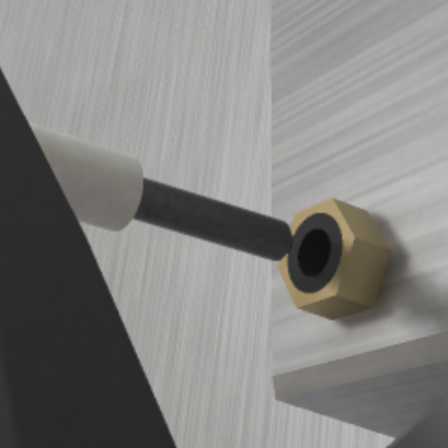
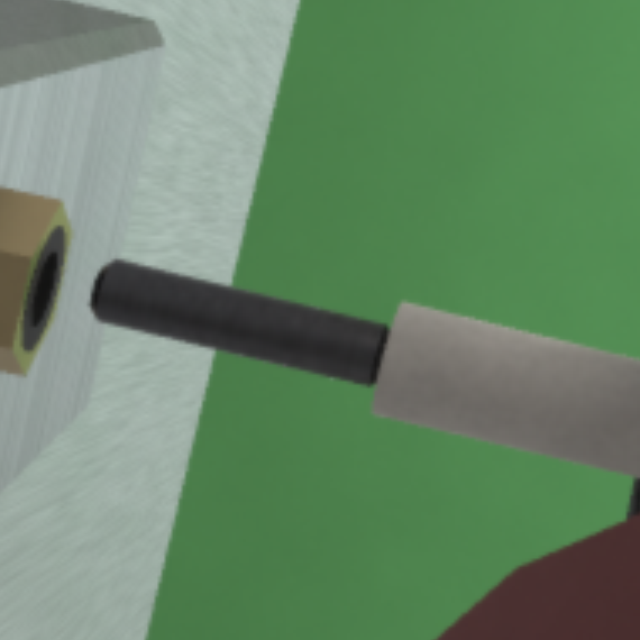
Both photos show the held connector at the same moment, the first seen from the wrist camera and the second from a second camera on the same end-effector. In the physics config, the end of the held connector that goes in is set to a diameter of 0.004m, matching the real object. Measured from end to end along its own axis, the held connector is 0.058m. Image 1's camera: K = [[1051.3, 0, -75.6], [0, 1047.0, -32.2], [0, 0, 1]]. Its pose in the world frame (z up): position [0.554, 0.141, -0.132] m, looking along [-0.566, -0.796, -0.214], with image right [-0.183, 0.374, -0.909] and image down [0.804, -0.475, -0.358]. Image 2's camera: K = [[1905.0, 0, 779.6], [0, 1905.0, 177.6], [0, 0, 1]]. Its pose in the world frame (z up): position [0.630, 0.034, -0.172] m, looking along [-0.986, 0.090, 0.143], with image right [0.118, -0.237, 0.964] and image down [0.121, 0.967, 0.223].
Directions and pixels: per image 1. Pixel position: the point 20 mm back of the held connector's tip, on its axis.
(103, 187)
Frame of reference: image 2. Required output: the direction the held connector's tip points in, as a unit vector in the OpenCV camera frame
[-0.97, -0.25, -0.09]
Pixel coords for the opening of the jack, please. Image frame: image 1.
(314, 252)
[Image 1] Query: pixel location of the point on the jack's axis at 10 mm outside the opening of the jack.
(226, 220)
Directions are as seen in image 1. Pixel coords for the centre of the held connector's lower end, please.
(282, 242)
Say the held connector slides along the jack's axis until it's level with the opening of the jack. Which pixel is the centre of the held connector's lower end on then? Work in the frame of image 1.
(309, 251)
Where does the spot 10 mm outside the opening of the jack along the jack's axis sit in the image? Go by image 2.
(209, 323)
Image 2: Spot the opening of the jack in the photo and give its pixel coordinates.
(43, 288)
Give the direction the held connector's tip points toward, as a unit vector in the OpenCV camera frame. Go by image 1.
[0.91, 0.32, 0.26]
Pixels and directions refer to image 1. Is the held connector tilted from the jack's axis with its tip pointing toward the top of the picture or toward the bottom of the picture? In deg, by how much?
up, 2°
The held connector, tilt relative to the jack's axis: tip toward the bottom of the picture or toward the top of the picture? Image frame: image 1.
up
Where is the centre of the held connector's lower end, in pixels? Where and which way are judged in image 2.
(98, 287)
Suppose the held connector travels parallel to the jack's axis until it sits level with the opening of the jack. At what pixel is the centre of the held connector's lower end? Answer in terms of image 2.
(47, 277)
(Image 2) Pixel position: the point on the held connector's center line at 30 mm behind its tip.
(576, 403)
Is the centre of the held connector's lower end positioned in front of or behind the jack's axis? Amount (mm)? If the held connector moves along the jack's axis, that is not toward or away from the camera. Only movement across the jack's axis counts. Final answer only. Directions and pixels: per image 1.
behind, 1 mm
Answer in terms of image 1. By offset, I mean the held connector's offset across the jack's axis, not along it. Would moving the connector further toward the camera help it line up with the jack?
Yes
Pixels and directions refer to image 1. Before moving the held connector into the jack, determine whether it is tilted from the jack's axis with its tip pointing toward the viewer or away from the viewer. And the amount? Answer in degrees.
away, 2°
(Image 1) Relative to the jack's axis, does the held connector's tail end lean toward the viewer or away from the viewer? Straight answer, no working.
toward
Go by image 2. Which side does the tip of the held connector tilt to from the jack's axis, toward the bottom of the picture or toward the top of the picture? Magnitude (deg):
up, 2°
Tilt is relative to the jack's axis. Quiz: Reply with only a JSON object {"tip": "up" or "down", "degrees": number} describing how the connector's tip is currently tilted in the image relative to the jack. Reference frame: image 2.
{"tip": "up", "degrees": 2}
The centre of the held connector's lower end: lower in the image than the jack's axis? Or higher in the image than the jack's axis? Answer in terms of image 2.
higher
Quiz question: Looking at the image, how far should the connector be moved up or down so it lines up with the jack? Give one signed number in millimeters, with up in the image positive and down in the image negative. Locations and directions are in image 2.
-1 mm
